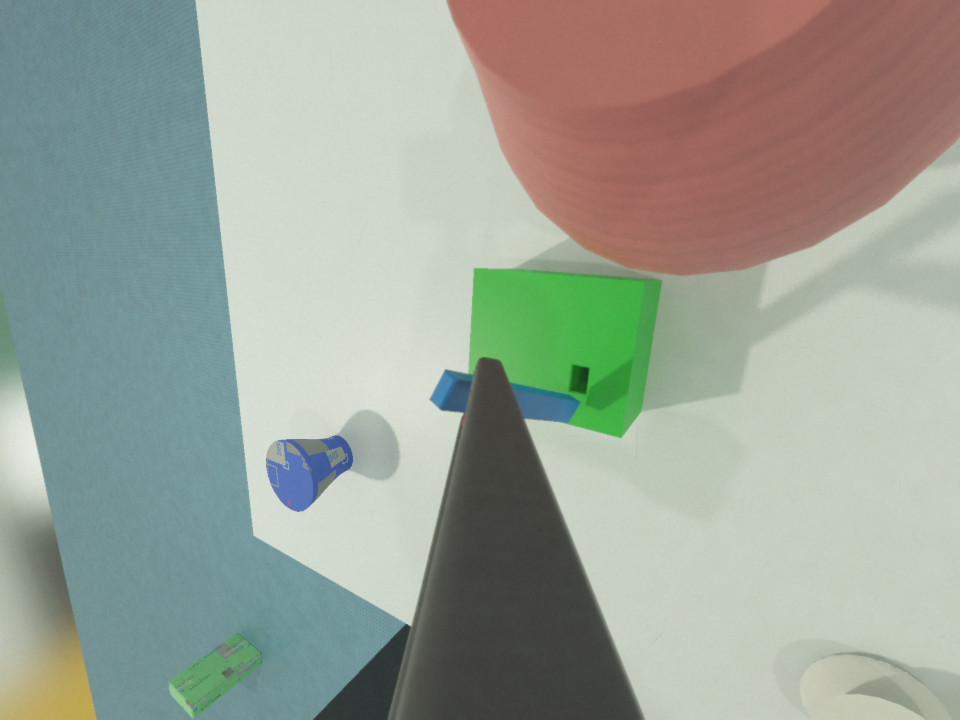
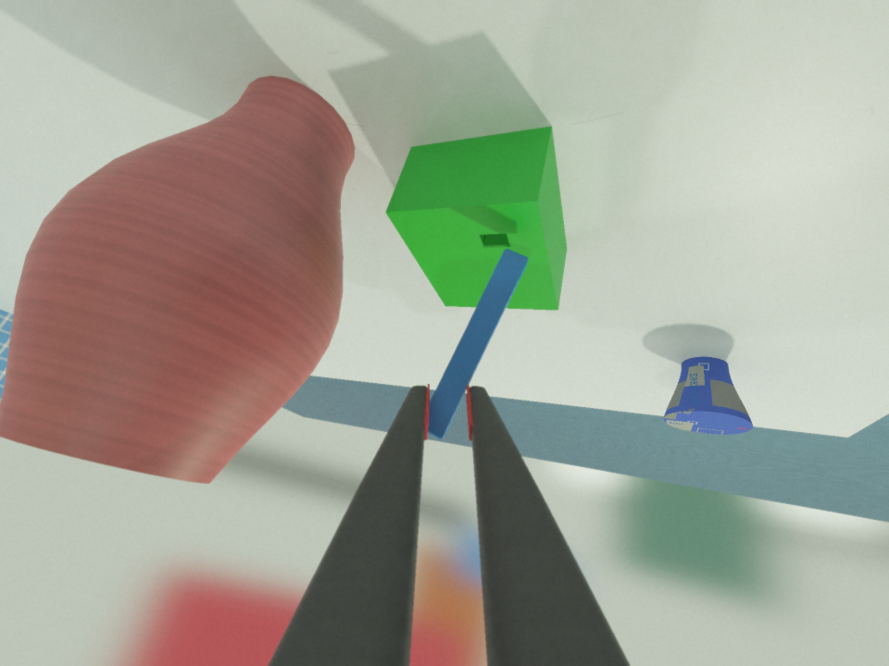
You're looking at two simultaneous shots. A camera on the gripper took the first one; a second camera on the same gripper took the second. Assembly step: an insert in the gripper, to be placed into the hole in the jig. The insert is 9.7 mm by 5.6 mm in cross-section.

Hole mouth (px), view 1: (579, 379)
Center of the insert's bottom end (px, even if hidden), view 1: (570, 409)
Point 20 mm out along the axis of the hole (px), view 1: (561, 391)
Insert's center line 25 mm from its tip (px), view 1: (537, 404)
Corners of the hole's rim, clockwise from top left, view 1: (572, 365), (589, 368), (585, 394), (569, 390)
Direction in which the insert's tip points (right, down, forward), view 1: [0.62, 0.16, 0.77]
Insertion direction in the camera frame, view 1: [0.52, -0.17, 0.83]
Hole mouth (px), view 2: (494, 240)
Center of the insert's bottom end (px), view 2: (516, 255)
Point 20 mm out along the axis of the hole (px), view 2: (484, 282)
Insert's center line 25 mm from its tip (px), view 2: (488, 312)
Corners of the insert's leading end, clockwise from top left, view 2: (506, 248), (527, 257), (526, 261), (506, 253)
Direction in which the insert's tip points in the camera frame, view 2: [0.44, -0.89, 0.12]
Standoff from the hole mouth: 7.4 mm
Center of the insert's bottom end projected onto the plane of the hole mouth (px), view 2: (519, 239)
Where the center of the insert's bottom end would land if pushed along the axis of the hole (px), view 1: (576, 404)
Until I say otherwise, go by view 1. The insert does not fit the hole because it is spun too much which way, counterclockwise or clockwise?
clockwise
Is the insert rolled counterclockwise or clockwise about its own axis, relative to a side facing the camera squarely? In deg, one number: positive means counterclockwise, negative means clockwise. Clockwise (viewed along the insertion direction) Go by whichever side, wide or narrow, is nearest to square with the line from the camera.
-25.2
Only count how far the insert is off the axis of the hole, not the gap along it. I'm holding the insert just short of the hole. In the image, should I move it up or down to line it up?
up
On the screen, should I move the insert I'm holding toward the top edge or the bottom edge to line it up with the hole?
top
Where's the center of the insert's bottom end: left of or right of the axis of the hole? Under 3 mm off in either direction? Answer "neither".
neither
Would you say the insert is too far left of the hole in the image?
Yes
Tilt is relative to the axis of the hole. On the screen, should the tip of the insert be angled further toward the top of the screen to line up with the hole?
Yes
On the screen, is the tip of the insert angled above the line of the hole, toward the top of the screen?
No
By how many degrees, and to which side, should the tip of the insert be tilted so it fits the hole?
8.5° to the left
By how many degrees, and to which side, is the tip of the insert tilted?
8.5° to the right
